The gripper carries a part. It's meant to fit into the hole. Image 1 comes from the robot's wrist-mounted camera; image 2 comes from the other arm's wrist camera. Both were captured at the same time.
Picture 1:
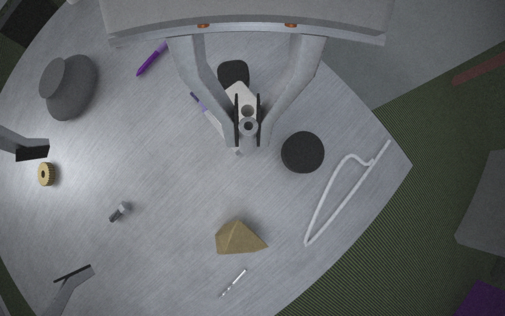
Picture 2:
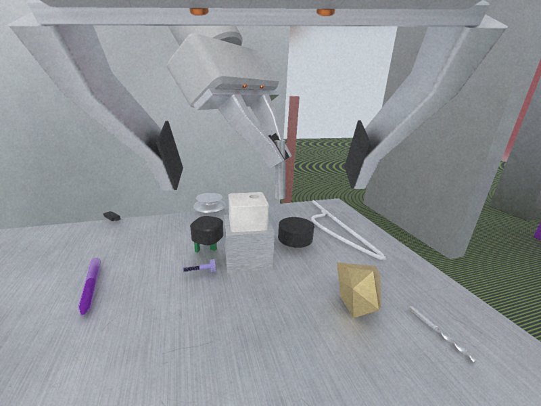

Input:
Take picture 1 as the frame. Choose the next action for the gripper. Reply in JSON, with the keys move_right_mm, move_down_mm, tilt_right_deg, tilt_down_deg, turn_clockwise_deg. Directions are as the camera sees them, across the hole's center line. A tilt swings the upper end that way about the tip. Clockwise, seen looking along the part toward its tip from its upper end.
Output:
{"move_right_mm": 1.5, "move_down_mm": -34.0, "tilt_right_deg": -2, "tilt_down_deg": 5, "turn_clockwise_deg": 0}
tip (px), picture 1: (245, 147)
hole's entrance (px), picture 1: (247, 110)
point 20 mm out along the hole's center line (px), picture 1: (247, 103)
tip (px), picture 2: (280, 197)
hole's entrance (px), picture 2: (254, 196)
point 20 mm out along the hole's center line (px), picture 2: (254, 180)
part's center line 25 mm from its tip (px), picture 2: (280, 175)
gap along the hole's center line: 6.9 mm
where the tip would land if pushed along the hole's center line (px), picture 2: (280, 203)
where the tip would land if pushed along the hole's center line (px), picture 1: (245, 148)
